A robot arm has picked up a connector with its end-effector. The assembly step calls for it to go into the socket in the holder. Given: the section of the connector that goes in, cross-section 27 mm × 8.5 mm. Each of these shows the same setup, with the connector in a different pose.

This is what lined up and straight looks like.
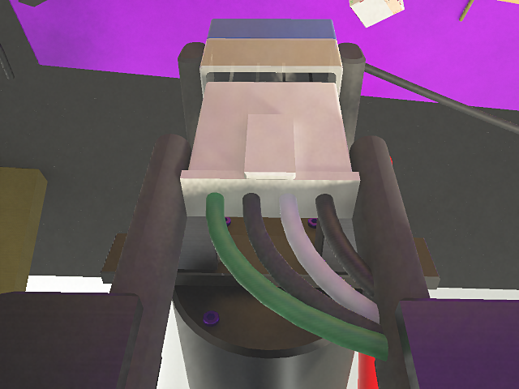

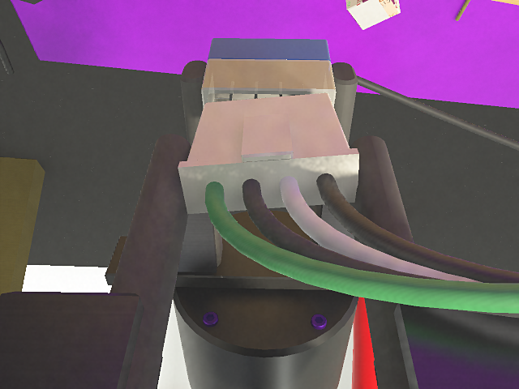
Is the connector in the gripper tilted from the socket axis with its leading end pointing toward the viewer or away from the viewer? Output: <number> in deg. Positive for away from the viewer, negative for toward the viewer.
15
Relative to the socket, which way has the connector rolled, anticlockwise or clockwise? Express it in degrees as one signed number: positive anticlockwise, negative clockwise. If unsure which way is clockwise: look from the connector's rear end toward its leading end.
5
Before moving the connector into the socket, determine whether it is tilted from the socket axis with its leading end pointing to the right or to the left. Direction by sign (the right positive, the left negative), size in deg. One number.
-1
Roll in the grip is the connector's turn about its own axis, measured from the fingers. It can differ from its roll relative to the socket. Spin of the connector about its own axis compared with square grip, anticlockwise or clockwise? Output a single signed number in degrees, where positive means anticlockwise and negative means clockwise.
5
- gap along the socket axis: 5.2 mm

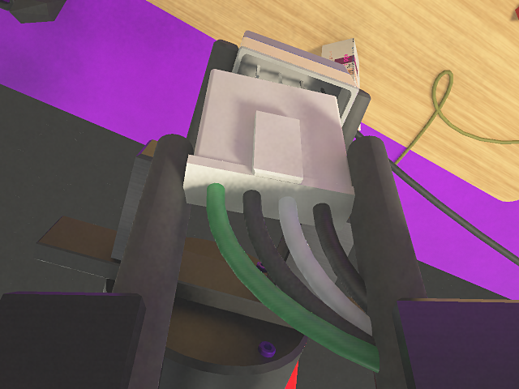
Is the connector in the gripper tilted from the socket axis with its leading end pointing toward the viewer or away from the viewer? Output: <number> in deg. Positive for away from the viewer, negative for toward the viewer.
-16
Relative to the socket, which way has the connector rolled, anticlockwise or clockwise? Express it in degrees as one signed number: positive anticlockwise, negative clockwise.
5
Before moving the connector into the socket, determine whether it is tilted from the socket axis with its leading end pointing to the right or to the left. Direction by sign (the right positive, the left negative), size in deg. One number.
1
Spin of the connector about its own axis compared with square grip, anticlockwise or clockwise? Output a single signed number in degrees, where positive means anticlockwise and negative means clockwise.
-14
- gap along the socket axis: 12.9 mm

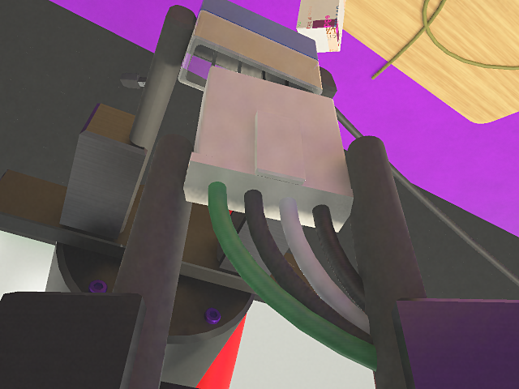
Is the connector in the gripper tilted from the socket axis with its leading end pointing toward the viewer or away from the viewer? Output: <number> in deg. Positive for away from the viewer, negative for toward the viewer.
0
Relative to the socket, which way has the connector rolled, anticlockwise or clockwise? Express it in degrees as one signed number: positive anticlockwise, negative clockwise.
7
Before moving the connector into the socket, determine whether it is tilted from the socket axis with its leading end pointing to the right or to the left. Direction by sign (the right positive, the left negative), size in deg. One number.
-1
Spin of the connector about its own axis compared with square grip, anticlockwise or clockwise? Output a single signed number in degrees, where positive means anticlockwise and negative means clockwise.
-18
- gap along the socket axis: 4.2 mm

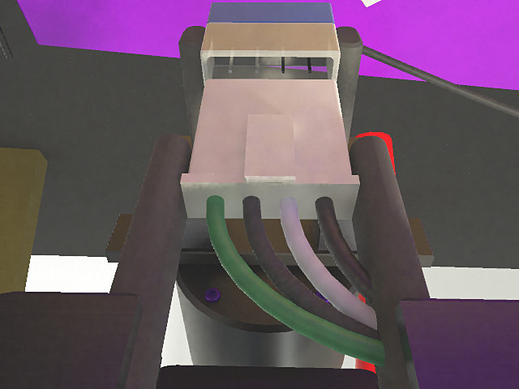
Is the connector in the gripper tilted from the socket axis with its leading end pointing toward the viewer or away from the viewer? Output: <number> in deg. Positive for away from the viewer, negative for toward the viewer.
0
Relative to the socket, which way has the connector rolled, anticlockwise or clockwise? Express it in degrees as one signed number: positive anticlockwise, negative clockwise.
0
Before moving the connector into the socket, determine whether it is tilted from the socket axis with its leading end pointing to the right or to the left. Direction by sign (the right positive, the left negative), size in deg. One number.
0
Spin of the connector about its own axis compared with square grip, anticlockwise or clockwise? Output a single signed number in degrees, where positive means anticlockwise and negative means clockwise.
0
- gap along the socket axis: 7.7 mm
